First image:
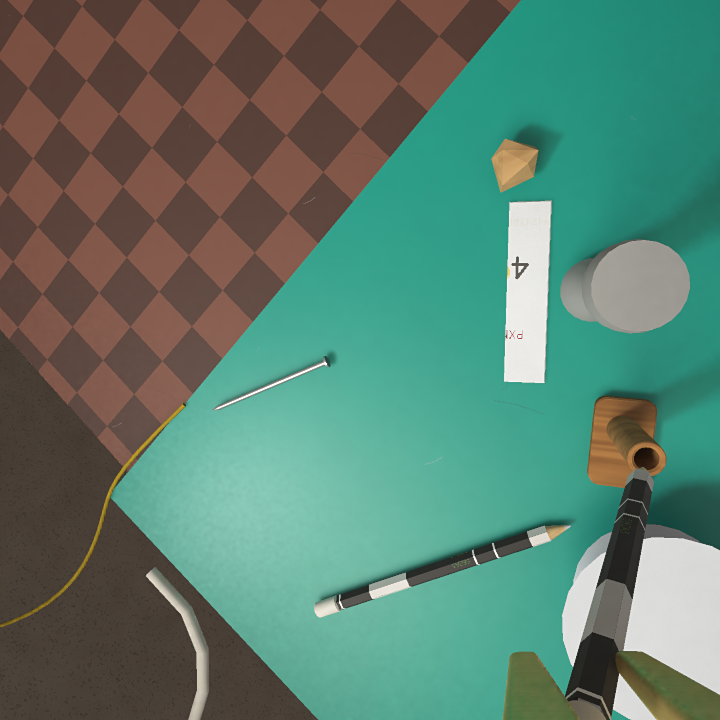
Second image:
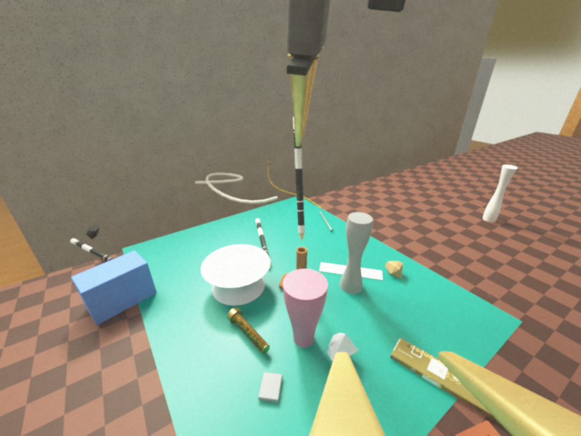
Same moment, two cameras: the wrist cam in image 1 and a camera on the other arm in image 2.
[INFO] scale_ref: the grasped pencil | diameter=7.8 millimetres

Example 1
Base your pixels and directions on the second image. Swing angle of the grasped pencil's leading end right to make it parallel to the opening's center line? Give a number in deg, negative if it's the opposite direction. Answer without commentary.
-3.5

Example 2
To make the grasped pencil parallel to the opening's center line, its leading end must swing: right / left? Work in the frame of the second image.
left

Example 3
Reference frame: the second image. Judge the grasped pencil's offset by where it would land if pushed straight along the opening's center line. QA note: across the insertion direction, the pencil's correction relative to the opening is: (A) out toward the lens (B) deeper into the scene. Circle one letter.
A

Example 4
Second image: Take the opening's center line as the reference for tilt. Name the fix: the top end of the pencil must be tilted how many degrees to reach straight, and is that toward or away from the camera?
15.9 degrees toward the camera
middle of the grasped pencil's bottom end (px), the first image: (643, 467)
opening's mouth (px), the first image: (647, 459)
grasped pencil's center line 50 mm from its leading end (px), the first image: (628, 532)
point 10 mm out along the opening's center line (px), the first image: (653, 467)
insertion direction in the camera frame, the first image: [0.25, -0.11, 0.96]
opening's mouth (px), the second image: (301, 249)
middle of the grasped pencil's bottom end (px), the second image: (301, 241)
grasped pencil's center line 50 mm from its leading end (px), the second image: (300, 198)
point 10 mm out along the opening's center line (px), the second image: (302, 242)
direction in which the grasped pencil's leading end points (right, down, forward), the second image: [0.05, 0.97, 0.22]
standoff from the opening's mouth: 10 mm
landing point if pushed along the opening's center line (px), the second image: (301, 248)
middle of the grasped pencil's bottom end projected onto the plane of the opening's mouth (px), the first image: (637, 460)
